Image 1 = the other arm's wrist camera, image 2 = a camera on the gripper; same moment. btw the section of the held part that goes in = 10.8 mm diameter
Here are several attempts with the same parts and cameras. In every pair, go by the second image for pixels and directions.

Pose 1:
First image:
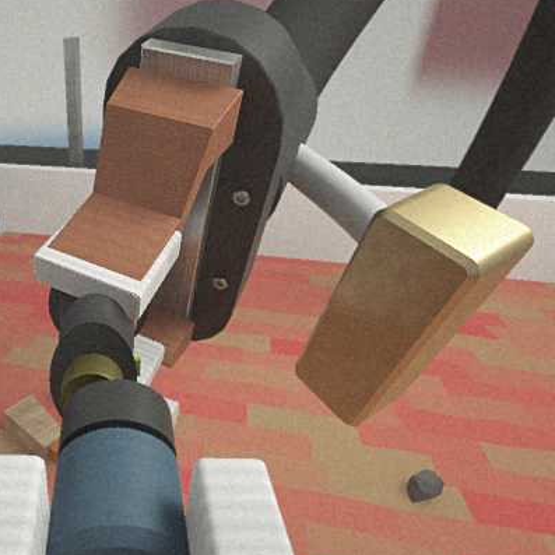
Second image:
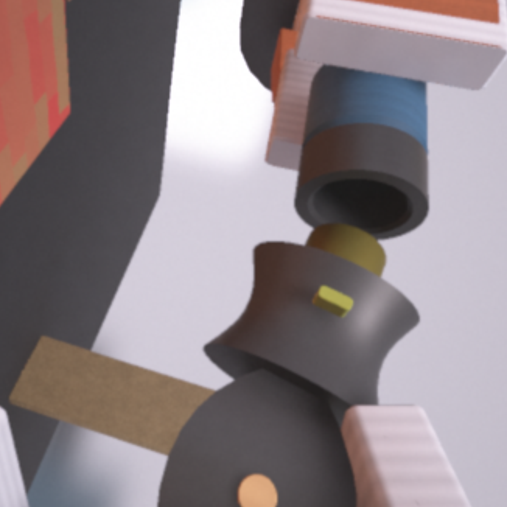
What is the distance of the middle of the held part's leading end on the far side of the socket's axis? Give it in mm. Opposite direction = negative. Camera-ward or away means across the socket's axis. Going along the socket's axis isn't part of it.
+4.0
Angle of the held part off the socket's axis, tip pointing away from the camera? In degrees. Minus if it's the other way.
+4
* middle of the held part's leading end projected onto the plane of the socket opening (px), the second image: (349, 223)
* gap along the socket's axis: 3.8 mm

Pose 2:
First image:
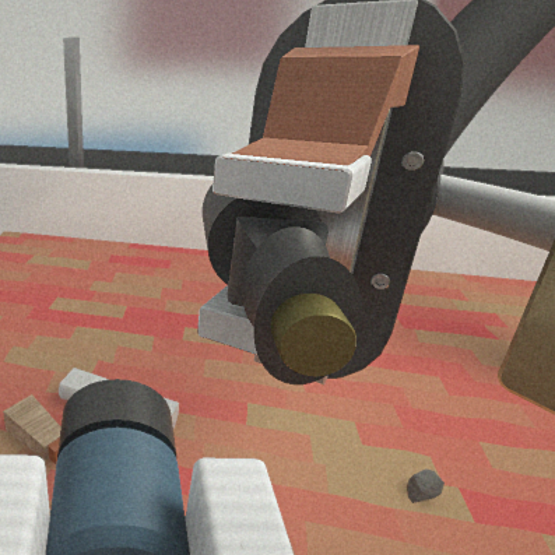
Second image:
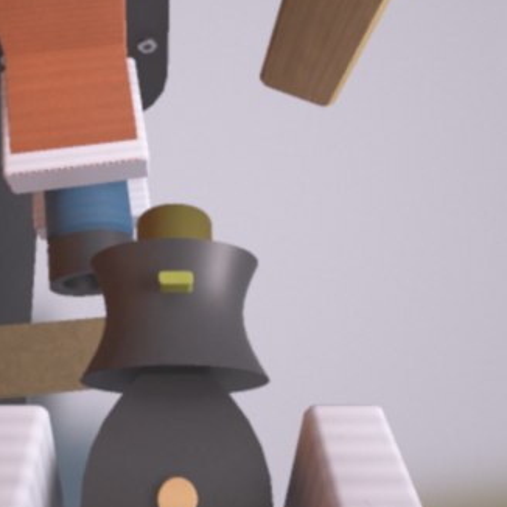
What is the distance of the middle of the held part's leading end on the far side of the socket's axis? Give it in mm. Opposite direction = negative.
-29.0
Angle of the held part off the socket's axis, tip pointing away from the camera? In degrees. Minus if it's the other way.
+8
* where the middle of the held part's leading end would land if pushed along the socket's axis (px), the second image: (172, 214)
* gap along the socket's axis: 1.2 mm

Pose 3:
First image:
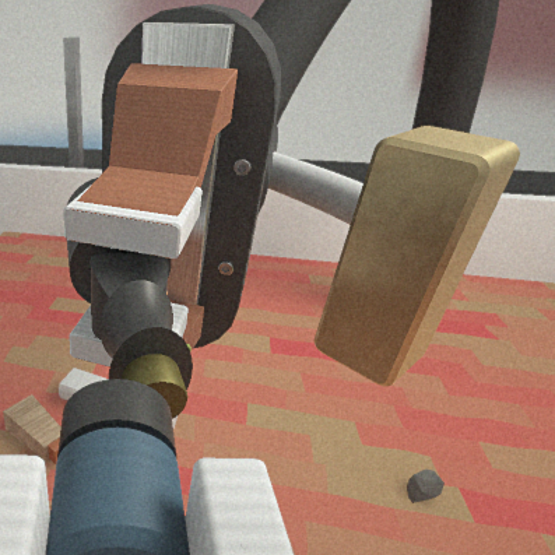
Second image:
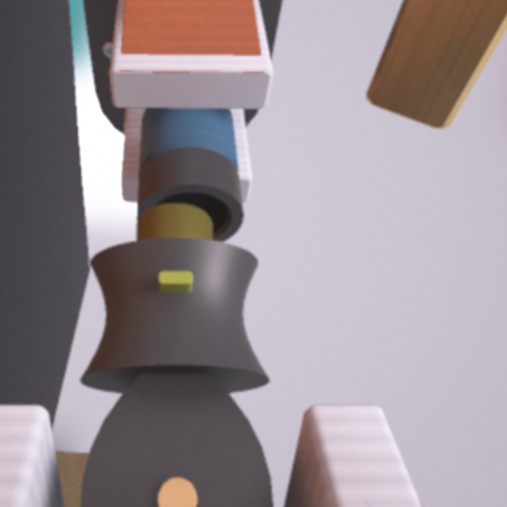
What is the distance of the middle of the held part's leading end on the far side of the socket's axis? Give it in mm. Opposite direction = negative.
-7.3
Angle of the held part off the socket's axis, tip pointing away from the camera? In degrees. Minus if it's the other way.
-7
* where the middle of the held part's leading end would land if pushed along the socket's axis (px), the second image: (173, 190)
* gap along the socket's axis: 6.1 mm
